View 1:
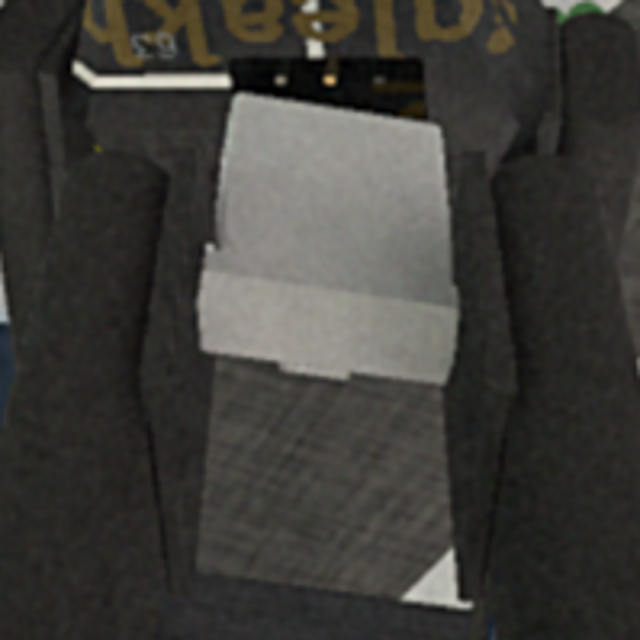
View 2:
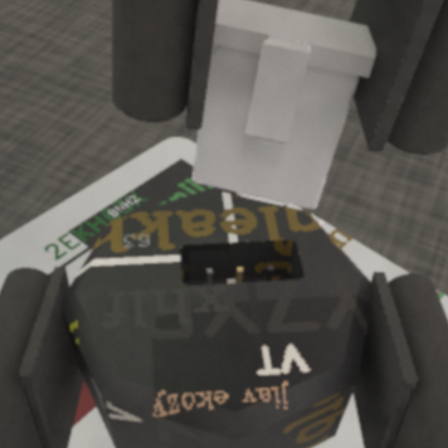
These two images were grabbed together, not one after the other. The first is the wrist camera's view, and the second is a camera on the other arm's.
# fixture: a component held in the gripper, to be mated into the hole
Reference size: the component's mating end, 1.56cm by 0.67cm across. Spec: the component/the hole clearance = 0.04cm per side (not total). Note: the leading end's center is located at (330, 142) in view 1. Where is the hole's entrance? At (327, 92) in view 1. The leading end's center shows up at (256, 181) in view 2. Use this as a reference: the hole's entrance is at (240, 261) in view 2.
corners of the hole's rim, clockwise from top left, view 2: (179, 244), (295, 239), (305, 279), (182, 285)
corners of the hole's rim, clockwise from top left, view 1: (225, 57), (423, 55), (428, 126), (238, 126)
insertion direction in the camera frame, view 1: [0.13, -0.70, 0.70]
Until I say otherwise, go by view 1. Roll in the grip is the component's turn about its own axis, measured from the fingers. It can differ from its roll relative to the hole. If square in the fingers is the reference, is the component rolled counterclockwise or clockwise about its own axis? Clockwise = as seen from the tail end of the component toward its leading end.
clockwise
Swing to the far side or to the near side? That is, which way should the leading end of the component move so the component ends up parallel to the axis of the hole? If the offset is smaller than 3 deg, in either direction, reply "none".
near side
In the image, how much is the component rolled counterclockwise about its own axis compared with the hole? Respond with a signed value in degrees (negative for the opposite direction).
-17
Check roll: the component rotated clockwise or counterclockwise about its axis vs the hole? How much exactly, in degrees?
17 deg clockwise
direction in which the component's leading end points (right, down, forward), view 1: [0.03, -0.66, 0.75]
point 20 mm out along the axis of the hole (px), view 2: (251, 136)
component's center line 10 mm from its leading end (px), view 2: (273, 109)
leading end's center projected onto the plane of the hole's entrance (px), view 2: (250, 241)
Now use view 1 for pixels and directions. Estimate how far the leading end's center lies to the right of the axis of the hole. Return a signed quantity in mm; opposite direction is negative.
0.9
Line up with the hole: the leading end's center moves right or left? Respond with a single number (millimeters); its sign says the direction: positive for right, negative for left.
-0.9
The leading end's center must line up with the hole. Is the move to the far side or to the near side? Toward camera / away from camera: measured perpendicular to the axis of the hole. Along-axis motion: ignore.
far side
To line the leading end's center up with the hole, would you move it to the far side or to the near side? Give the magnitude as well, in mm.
4.1 mm to the far side
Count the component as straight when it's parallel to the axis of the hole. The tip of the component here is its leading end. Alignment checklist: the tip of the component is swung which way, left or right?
left
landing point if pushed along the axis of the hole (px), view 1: (345, 55)
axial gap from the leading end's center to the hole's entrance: 10.6 mm
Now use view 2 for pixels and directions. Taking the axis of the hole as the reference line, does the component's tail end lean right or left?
right
